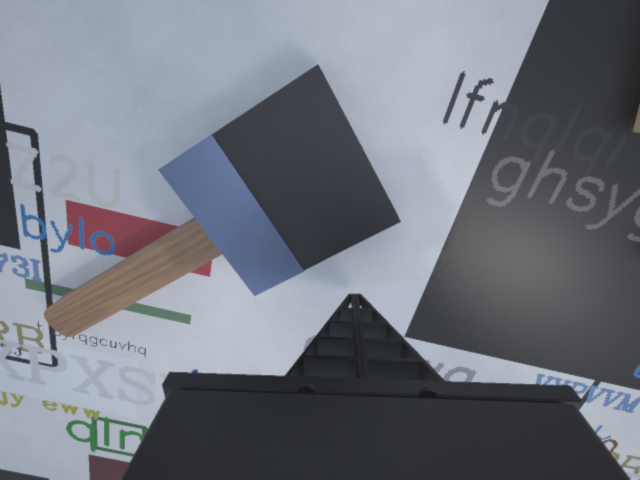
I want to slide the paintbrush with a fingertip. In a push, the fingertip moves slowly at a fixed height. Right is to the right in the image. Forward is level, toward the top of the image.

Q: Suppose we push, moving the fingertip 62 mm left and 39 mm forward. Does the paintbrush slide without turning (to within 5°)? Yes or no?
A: Yes
